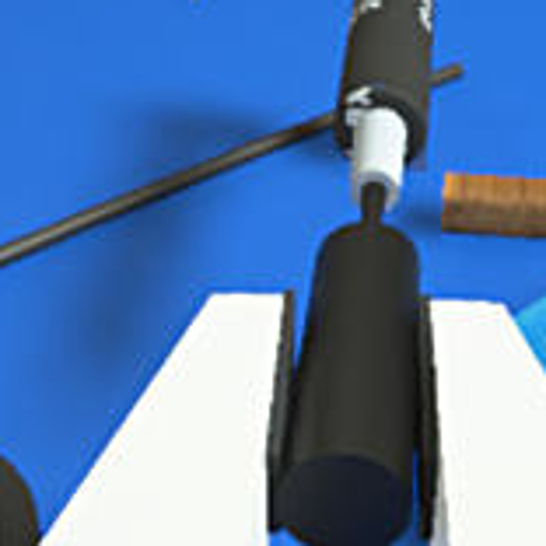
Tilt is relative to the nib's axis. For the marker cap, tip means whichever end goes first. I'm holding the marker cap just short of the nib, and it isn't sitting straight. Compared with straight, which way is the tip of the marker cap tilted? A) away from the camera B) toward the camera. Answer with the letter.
A
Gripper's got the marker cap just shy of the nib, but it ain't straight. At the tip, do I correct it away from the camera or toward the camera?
Toward
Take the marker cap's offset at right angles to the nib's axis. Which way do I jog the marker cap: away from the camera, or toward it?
away
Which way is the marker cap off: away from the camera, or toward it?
toward
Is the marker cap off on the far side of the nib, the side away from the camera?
No
